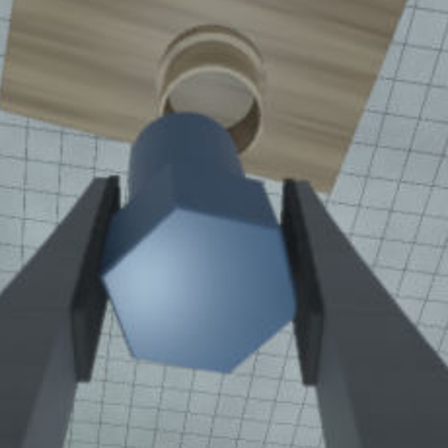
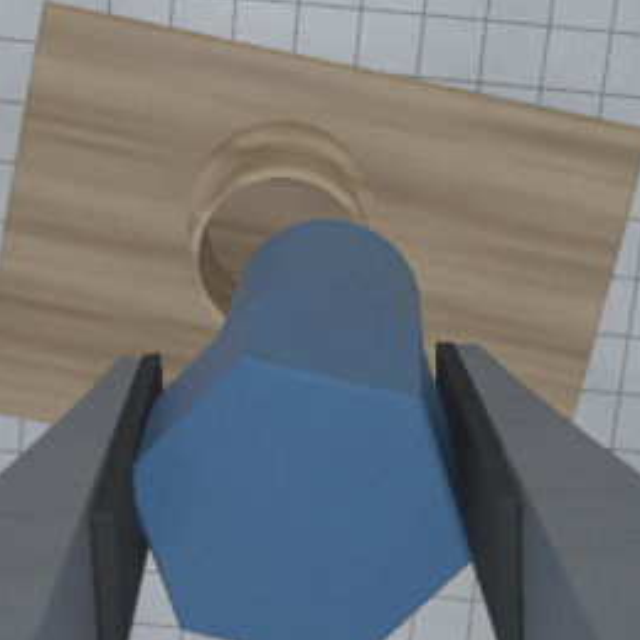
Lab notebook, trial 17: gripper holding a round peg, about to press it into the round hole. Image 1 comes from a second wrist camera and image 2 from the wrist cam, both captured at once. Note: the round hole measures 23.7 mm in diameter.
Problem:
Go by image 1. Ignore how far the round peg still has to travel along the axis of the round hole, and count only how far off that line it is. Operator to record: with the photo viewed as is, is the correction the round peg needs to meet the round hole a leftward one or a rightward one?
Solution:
Rightward
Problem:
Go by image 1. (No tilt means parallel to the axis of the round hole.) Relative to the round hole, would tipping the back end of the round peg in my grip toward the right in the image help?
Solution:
No
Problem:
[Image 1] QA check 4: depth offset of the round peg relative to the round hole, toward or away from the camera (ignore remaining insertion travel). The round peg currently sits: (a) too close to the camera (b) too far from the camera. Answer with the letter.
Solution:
b
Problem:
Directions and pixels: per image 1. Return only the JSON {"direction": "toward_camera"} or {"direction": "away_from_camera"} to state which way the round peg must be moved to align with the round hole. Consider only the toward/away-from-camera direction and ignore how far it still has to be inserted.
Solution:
{"direction": "toward_camera"}
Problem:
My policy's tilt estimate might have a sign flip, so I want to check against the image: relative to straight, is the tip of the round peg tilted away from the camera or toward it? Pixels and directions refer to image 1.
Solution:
The tip is tilted away from the camera.
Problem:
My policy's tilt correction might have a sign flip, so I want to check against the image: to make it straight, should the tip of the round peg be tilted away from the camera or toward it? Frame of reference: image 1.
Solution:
The tip should be tilted toward the camera.
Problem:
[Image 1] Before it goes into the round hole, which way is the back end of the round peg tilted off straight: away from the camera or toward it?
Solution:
The back end is tilted 3° toward the camera.
